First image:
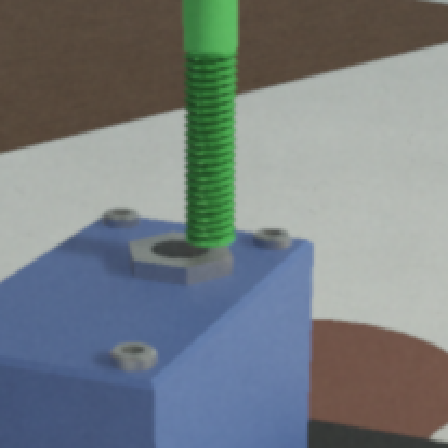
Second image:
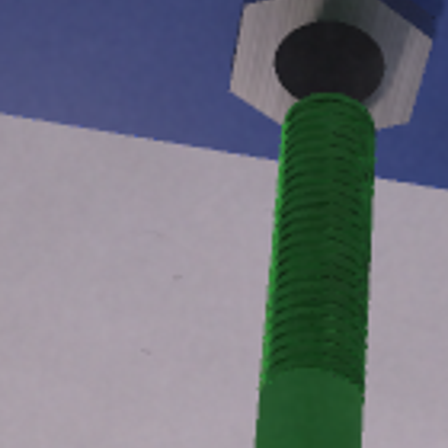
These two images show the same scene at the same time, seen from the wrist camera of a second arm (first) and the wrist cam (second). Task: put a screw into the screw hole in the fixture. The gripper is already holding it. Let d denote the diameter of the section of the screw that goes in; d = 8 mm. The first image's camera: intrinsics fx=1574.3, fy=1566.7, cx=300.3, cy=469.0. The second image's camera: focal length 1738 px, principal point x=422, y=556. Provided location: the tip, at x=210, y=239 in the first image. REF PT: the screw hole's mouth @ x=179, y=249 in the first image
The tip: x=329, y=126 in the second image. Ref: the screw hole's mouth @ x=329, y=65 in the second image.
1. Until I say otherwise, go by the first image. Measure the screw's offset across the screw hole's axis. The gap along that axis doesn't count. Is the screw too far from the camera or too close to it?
Too close to the camera, by 1 mm.
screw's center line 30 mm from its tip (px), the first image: x=210, y=44
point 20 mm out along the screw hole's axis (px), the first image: x=179, y=122
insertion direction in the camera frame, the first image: [-0.03, 0.89, 0.45]
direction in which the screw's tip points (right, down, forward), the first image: [-0.03, 0.89, 0.46]
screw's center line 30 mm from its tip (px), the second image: x=310, y=407
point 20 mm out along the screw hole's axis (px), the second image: x=321, y=243
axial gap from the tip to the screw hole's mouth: 2 mm
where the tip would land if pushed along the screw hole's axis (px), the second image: x=330, y=111
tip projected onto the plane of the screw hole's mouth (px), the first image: x=210, y=251

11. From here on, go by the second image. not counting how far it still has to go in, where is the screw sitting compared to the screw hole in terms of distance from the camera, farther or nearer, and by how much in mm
farther, 5 mm

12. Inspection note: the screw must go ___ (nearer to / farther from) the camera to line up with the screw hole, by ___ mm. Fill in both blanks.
Nearer to, 5 mm
